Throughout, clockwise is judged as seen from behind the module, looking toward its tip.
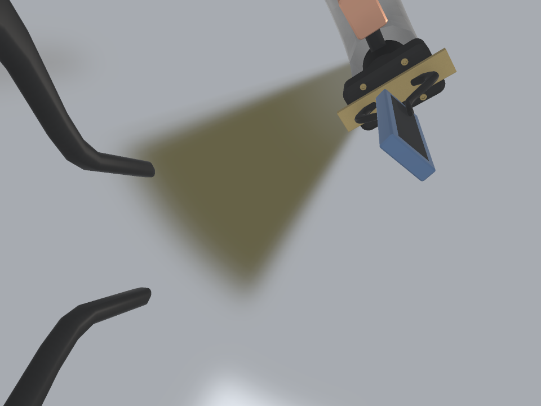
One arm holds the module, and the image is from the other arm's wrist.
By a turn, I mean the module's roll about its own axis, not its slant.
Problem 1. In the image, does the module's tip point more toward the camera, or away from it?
toward

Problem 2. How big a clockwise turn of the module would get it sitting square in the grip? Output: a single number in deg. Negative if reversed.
-18
